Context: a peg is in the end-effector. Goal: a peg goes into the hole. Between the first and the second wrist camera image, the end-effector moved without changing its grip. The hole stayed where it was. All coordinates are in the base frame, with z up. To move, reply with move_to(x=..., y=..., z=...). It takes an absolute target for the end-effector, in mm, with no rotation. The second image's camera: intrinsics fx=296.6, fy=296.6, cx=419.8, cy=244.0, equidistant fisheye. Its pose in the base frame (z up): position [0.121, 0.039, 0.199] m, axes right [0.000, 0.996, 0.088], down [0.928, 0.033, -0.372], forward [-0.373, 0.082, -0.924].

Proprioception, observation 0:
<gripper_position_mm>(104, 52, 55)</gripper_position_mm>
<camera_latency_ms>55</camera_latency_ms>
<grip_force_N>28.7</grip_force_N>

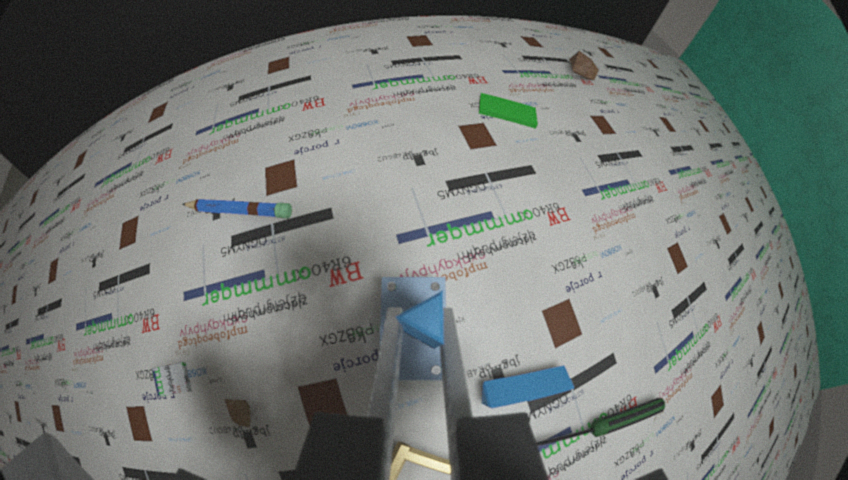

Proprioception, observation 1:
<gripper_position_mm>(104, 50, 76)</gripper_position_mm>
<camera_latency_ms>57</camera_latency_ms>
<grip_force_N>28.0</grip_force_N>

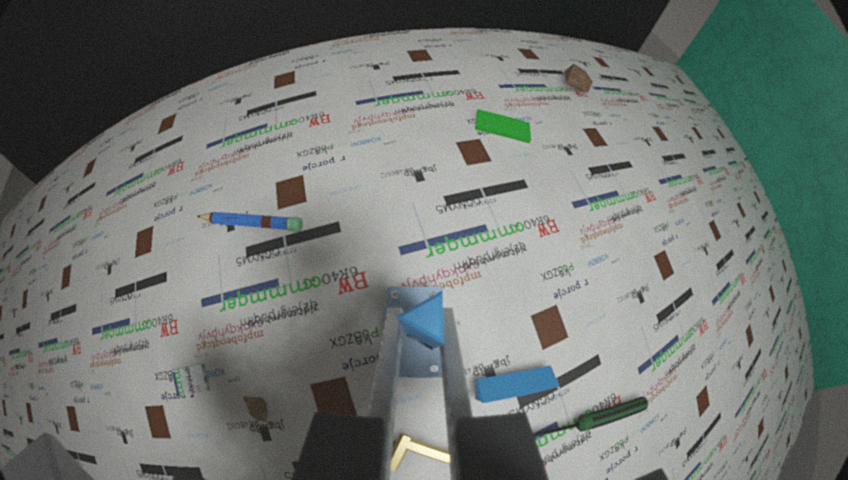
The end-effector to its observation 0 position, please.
move_to(x=104, y=52, z=55)
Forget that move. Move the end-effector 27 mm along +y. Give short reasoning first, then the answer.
Now at (104, 50, 76)
Move by (0, 27, 0)
x: 104 + 0 = 104
y: 50 + 27 = 77
z: 76 + 0 = 76
So: move_to(x=104, y=77, z=76)
